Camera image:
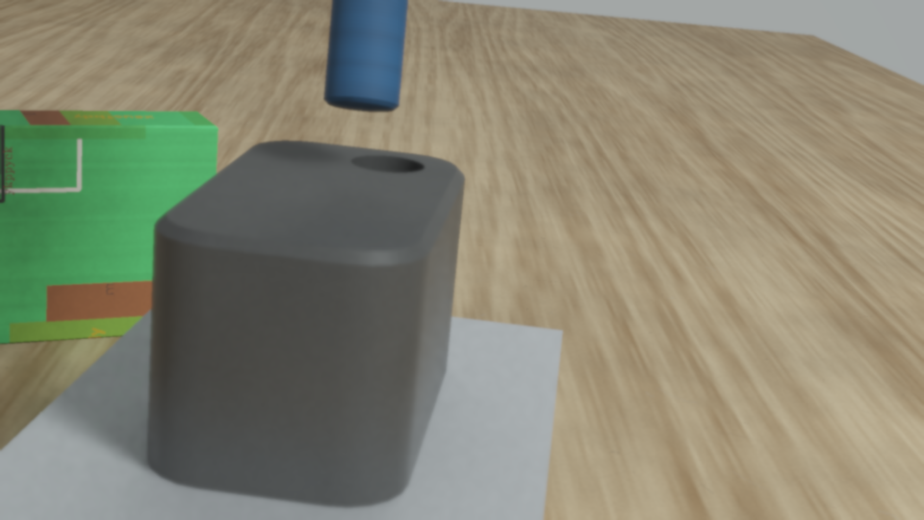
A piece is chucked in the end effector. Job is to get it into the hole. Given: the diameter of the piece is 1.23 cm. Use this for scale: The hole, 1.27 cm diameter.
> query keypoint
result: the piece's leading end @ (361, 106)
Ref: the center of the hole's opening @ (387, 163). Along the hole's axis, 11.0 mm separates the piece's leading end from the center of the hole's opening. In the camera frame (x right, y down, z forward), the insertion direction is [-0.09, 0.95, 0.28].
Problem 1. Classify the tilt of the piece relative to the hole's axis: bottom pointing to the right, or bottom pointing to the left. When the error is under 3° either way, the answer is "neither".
neither
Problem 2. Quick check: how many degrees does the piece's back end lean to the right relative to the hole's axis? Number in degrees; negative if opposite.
0
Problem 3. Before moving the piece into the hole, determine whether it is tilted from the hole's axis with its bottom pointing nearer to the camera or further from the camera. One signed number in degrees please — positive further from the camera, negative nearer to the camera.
-18
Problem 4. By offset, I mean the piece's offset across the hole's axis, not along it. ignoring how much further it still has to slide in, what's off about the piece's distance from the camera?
it's too close
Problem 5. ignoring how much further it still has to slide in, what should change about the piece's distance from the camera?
make it farther
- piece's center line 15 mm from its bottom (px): (368, 15)
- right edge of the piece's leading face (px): (394, 110)
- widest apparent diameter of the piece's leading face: 67 px
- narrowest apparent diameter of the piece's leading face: 9 px
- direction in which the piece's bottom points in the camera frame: [-0.08, 1.00, -0.03]
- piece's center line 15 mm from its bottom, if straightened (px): (367, 14)
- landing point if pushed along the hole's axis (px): (356, 172)
